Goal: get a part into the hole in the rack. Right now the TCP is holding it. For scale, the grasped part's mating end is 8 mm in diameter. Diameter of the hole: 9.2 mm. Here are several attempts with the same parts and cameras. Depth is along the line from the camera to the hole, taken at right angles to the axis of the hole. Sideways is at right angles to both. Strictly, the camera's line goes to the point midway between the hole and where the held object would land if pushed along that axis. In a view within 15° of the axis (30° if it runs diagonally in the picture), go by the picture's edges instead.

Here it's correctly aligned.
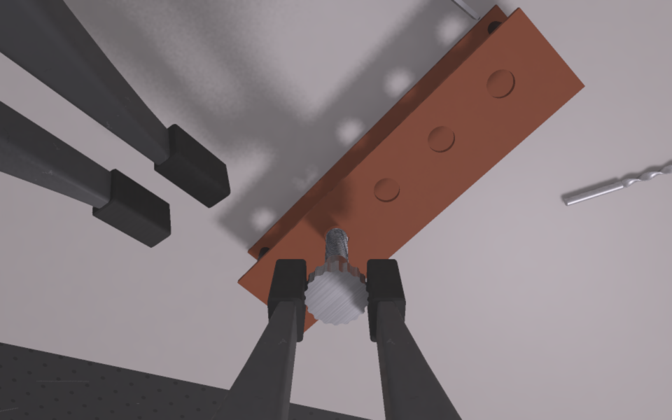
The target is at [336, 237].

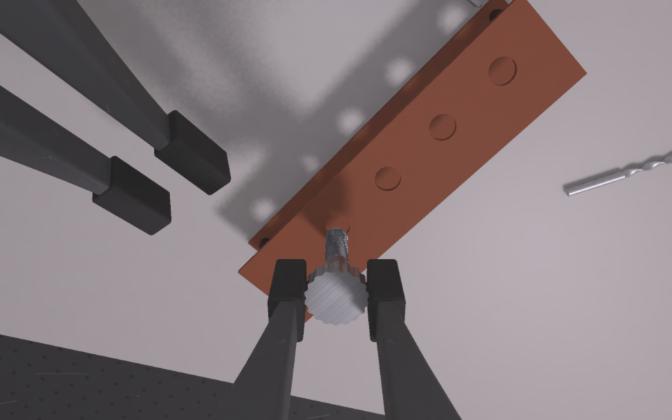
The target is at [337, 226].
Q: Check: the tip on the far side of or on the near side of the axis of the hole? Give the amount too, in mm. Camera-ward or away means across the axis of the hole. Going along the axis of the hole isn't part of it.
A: far side, 3.6 mm
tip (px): [336, 236]

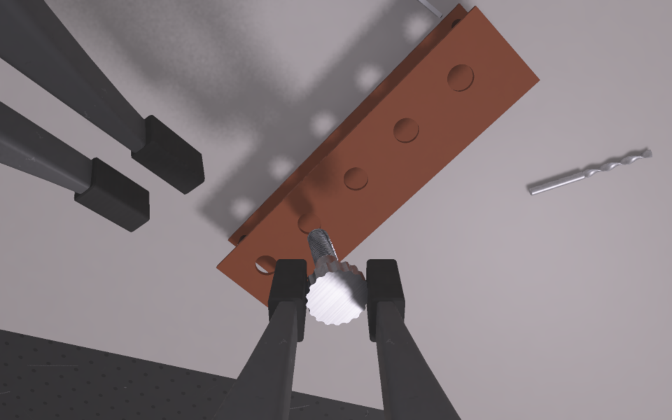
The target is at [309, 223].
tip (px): [317, 237]

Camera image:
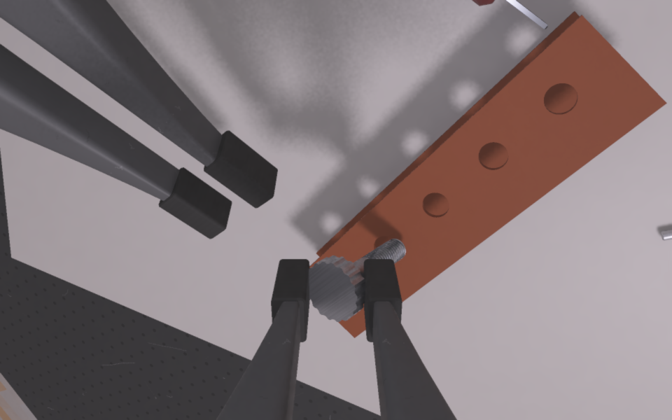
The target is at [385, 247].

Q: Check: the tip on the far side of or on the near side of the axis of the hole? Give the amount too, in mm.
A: near side, 3.5 mm
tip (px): [396, 248]

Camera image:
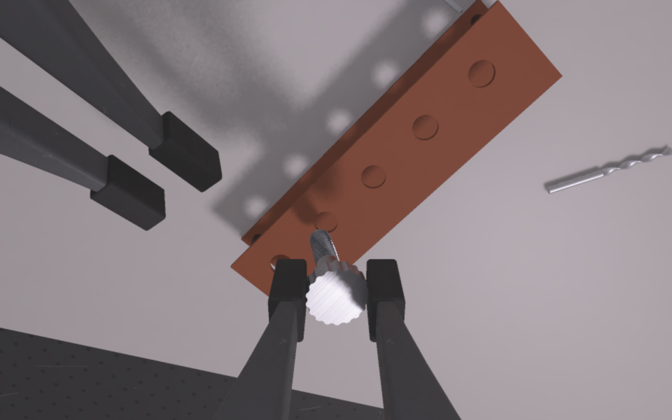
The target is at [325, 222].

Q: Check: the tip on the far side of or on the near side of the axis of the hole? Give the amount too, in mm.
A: far side, 2.3 mm
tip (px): [319, 238]

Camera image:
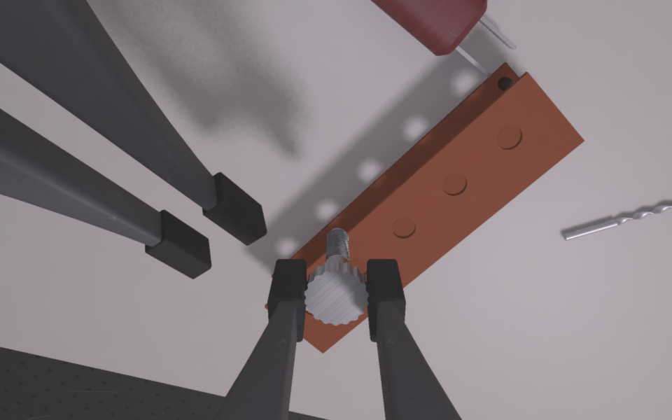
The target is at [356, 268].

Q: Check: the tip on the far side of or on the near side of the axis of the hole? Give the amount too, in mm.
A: near side, 20.2 mm
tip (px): [337, 237]

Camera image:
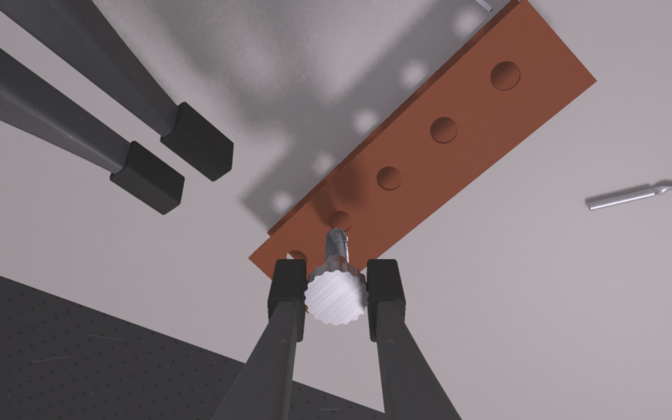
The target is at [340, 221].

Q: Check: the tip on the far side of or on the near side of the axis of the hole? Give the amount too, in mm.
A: far side, 2.6 mm
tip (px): [336, 237]

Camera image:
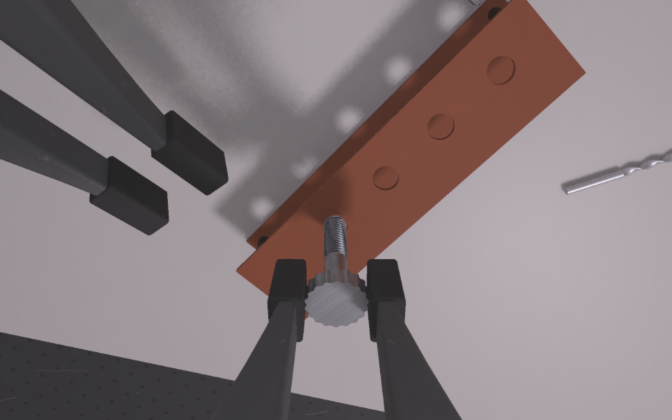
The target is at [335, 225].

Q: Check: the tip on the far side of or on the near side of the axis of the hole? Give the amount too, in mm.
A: near side, 1.6 mm
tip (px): [334, 223]
